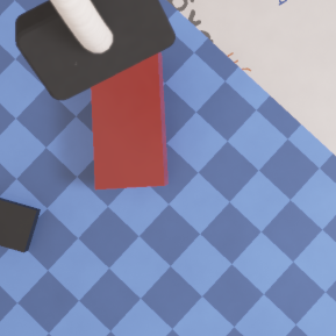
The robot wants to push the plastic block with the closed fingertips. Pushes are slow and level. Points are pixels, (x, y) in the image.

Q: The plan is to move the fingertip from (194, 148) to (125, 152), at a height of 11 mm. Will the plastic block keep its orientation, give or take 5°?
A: No
